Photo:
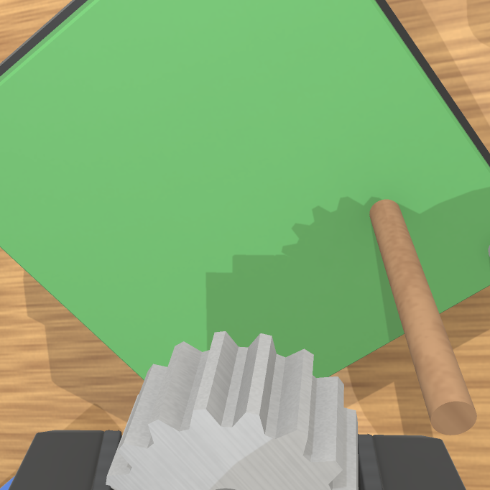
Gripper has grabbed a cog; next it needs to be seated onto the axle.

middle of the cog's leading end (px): [245, 423]
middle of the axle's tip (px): [453, 418]
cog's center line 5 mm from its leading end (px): [239, 456]
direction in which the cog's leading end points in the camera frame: [0.15, -0.45, 0.88]
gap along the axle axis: 0.0026 m
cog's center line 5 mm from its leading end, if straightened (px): [245, 458]
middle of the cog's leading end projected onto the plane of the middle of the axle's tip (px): [245, 406]
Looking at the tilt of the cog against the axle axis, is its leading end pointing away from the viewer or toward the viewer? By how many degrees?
away, 4°
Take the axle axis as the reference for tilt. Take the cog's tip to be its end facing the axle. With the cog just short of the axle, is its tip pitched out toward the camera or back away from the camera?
Back away from the camera
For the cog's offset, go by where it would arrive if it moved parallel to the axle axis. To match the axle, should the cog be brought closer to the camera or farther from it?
Farther
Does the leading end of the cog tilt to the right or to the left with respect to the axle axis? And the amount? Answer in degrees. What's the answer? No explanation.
right, 6°
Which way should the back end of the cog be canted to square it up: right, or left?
It should be canted right.
